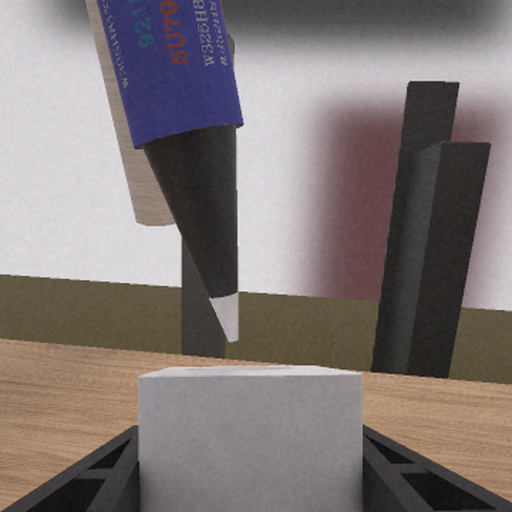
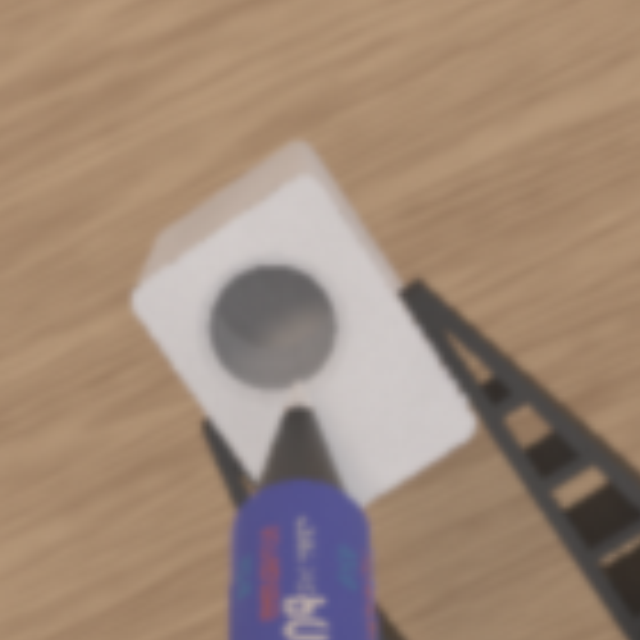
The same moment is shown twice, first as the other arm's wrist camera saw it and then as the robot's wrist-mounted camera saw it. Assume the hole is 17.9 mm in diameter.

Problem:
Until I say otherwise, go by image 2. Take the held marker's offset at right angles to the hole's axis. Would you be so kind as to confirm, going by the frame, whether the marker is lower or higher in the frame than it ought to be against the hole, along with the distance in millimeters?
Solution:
Lower, 7 mm
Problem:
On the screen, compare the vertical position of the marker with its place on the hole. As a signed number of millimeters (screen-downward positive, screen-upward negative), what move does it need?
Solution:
-7 mm
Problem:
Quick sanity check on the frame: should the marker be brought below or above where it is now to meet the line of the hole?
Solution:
Above
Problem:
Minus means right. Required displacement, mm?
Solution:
3 mm
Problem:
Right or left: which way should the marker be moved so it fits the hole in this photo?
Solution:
left
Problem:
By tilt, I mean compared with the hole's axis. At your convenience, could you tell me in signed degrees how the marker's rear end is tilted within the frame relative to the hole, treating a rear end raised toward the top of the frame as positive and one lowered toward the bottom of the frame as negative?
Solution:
-20.4°
